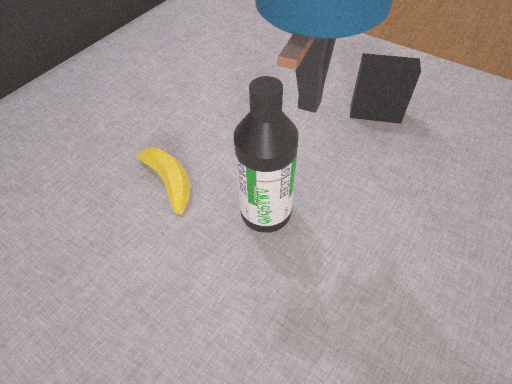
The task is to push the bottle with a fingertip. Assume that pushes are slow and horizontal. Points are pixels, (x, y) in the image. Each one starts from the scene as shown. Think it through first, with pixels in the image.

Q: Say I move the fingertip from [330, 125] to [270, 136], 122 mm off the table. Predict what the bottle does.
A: Center of mass: [265, 170]
The push is 122 mm up, and the edge of the base is 30 mm past the center of mass.
Tipping takes table friction over about 0.2, and most tables have more.
Answer: It starts to tip over.

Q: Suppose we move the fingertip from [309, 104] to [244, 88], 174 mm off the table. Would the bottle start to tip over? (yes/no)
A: Center of mass: [265, 170]
The push is 174 mm up, and the edge of the base is 30 mm past the center of mass.
Tipping takes table friction over about 0.2, and most tables have more.
Answer: yes
